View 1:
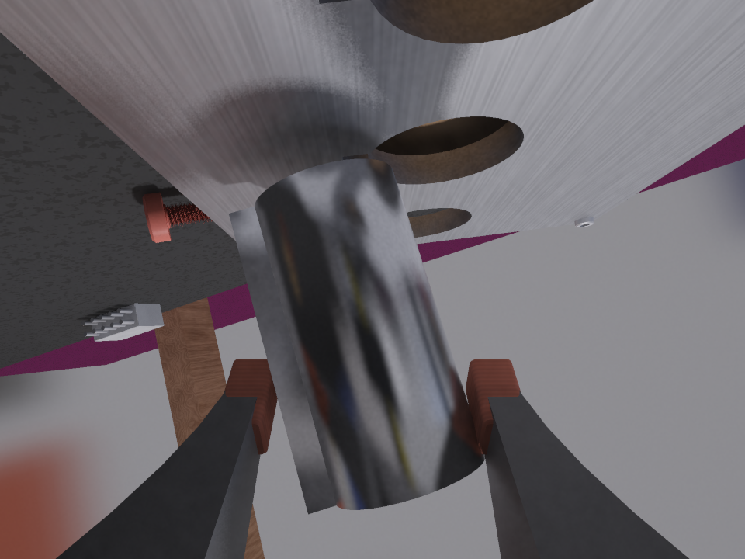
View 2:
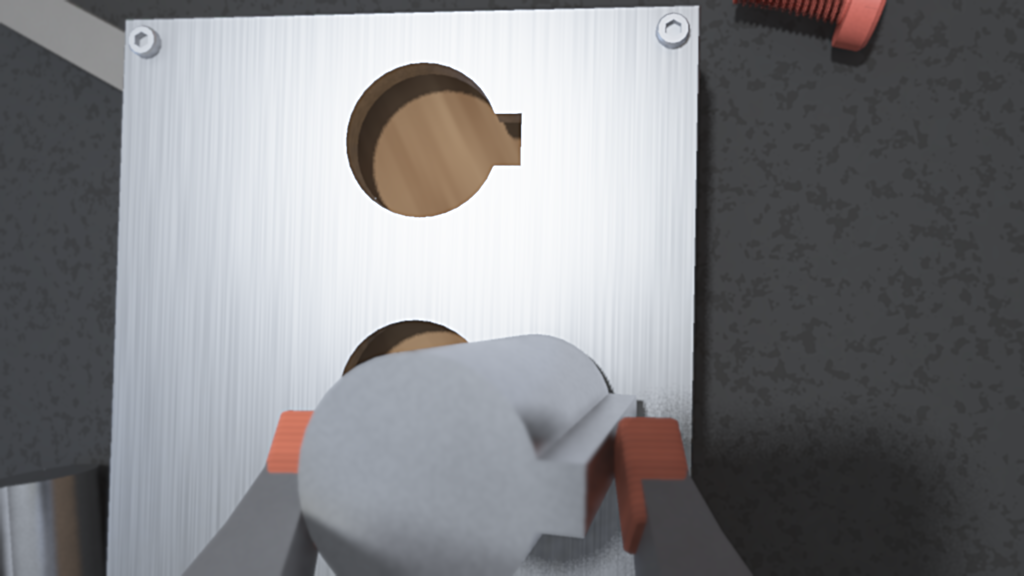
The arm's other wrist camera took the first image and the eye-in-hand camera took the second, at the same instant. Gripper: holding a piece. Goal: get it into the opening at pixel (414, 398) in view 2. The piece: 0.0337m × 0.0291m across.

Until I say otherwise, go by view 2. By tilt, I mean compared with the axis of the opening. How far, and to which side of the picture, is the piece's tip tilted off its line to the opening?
9° to the right

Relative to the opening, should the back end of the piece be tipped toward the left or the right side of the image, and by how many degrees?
Toward the right side, 9 degrees

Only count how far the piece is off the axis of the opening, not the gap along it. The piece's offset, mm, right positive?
25 mm

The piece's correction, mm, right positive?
-25 mm

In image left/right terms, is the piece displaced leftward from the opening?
No

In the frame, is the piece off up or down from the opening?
down
